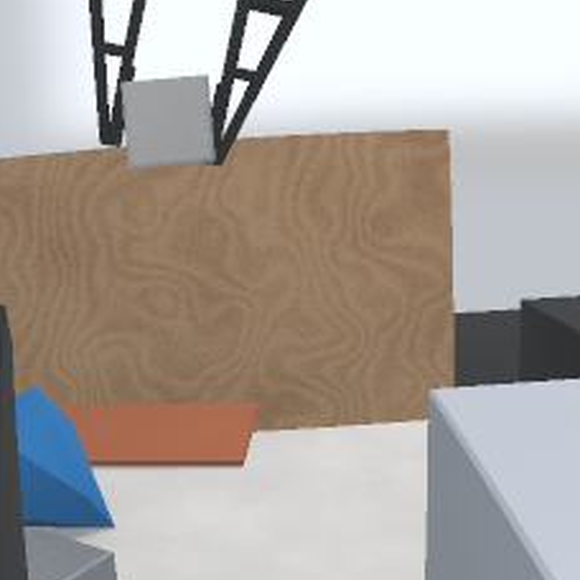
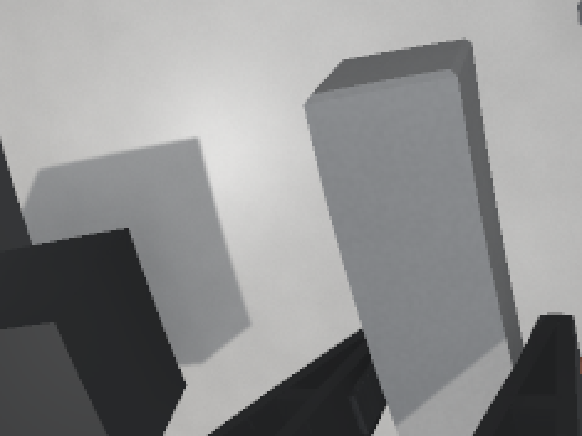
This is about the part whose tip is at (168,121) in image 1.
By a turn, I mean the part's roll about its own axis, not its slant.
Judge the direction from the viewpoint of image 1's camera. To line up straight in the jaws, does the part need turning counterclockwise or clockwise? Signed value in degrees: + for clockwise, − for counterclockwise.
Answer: +16
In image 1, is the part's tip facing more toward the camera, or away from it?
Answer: Toward
